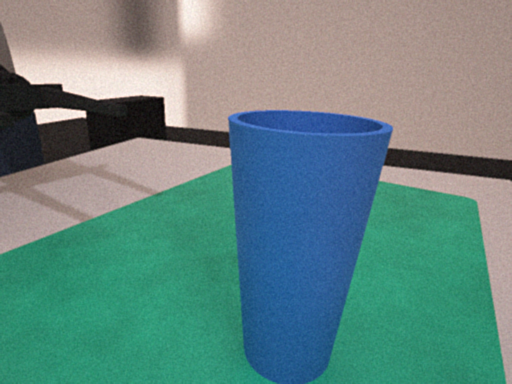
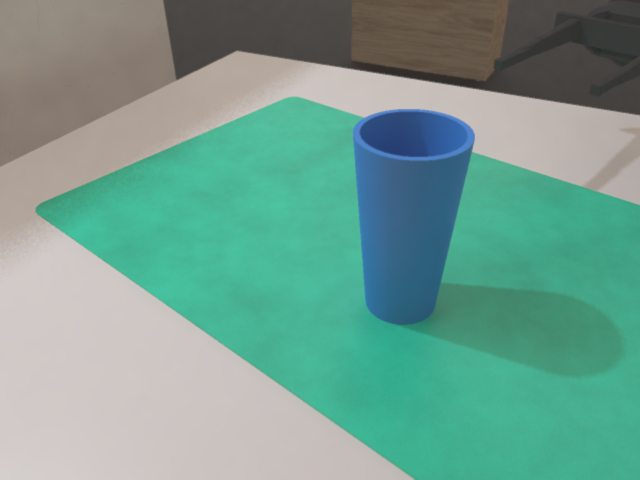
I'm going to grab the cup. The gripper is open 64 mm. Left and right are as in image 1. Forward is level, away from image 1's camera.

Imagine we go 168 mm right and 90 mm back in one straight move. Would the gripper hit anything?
Yes.
